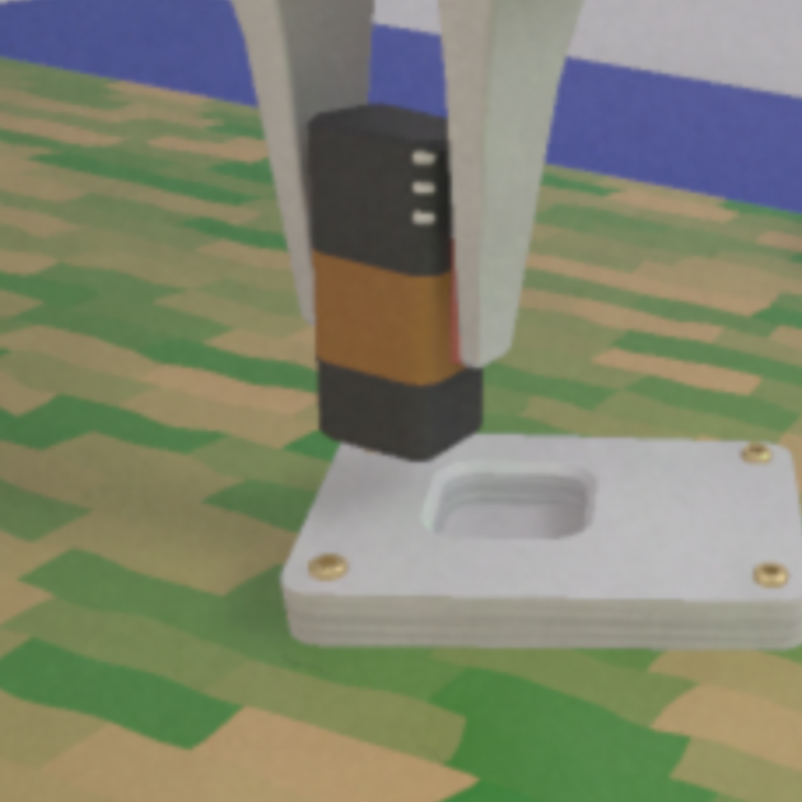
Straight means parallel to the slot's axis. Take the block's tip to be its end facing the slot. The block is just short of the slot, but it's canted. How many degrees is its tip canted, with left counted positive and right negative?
+5°
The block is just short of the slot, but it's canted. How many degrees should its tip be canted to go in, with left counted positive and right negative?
-5°
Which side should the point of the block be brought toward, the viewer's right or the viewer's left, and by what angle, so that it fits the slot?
The viewer's right, 5°
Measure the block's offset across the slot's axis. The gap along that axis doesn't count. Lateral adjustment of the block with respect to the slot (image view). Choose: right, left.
Right
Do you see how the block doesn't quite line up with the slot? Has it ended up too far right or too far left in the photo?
It's ended up too far left.
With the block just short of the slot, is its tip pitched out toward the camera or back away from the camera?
Out toward the camera
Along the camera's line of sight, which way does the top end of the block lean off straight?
Away from the camera
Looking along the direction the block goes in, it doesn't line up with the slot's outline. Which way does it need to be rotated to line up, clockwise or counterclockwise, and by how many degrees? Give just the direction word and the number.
counterclockwise 22
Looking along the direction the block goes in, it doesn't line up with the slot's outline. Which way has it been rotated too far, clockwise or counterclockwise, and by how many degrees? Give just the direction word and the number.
clockwise 22
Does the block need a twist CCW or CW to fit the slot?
It needs a 22° twist CCW.
